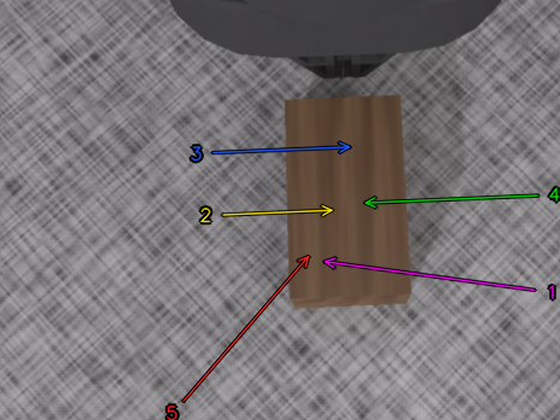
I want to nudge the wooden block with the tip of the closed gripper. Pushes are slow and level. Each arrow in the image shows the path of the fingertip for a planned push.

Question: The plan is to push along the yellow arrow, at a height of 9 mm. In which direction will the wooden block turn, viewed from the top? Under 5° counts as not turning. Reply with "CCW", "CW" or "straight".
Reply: straight
